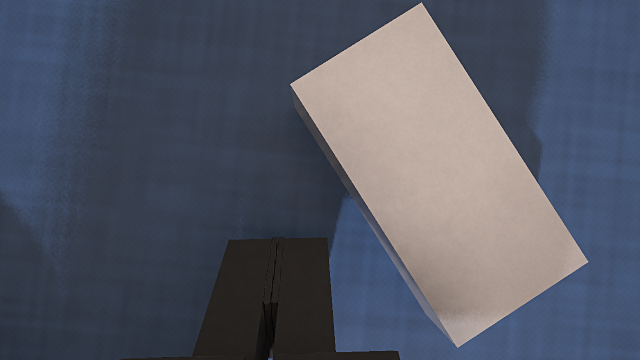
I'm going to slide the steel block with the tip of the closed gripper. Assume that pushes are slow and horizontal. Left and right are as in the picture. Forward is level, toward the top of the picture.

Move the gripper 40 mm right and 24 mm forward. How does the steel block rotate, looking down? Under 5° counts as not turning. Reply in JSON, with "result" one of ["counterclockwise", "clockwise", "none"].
{"result": "none"}
